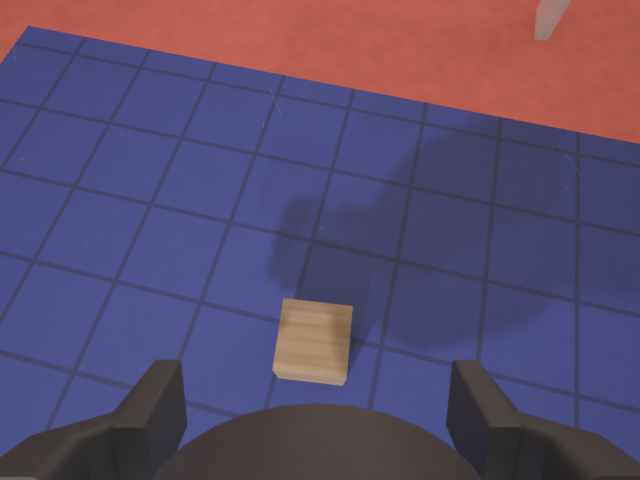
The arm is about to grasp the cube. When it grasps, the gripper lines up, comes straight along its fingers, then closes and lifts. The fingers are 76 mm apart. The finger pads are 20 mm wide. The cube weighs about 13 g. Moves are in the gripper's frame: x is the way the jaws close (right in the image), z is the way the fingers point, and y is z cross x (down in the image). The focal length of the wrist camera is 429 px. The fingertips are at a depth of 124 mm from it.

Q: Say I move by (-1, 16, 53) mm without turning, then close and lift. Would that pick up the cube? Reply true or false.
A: true
